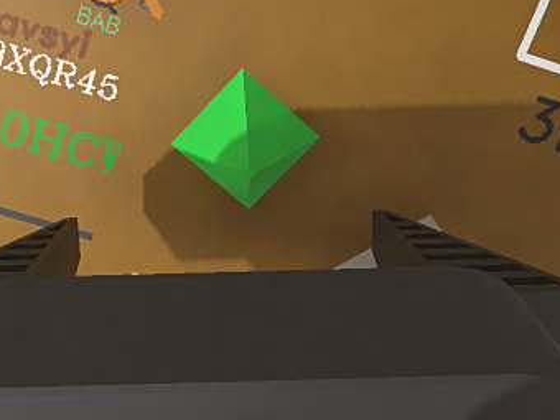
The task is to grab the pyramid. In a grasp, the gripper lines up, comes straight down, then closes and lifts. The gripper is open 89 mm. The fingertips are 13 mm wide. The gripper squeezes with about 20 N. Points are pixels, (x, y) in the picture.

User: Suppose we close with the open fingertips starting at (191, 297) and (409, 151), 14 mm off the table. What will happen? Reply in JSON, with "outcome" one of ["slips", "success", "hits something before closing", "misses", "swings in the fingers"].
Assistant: {"outcome": "misses"}
